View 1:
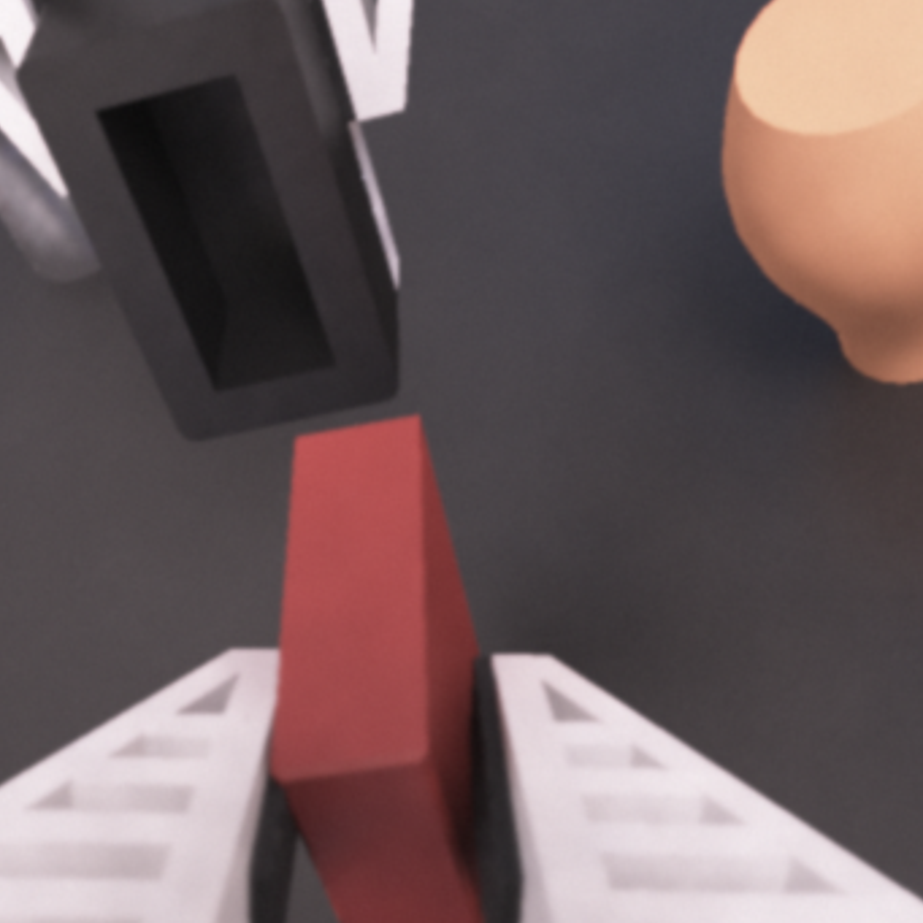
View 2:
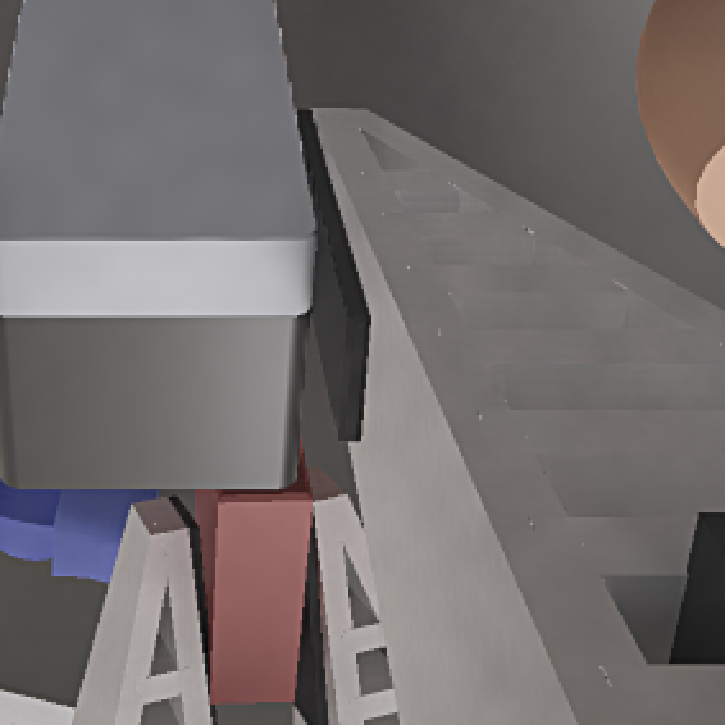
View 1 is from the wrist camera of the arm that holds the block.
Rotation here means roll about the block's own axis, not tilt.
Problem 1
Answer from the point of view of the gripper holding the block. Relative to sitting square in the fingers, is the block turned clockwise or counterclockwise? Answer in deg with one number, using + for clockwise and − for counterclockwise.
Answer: -13

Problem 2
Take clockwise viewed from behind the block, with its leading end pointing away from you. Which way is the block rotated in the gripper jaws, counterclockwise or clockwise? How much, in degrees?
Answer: counterclockwise, 13°

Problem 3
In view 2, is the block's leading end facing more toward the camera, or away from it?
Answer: toward

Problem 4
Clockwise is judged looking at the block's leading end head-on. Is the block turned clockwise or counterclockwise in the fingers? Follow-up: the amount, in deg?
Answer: clockwise, 13°
